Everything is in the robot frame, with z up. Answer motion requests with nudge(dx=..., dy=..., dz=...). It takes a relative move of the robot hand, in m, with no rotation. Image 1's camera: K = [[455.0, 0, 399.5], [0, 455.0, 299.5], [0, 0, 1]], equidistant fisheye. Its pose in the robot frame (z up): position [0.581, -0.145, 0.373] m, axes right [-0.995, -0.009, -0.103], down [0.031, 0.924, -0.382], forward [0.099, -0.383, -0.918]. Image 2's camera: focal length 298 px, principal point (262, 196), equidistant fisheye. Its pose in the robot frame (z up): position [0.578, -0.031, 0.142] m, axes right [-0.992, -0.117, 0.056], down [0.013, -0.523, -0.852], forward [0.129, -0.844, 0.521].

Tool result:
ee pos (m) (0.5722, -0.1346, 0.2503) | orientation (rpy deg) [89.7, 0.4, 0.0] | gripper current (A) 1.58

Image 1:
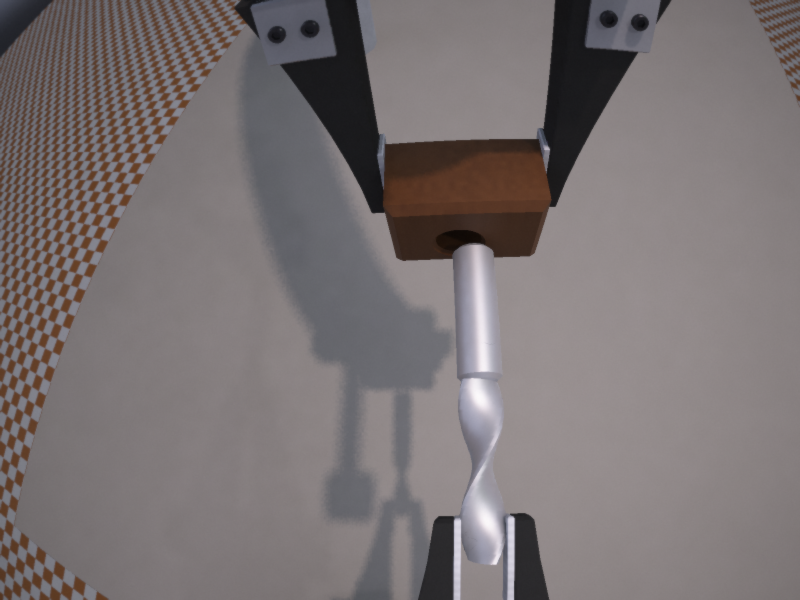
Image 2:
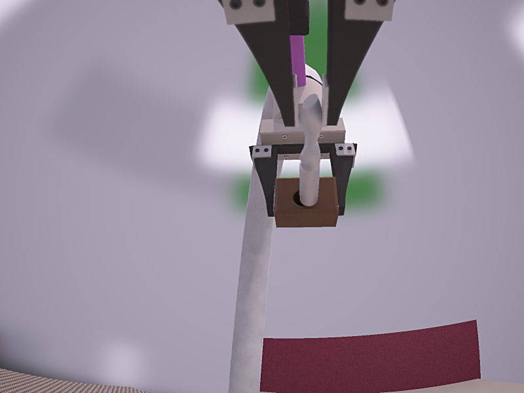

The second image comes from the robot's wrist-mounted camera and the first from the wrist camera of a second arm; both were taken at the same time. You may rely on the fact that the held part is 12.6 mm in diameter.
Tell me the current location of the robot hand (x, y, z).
(0.5722, -0.1346, 0.2503)
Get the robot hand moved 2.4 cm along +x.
nudge(dx=0.0240, dy=0.0000, dz=0.0000)
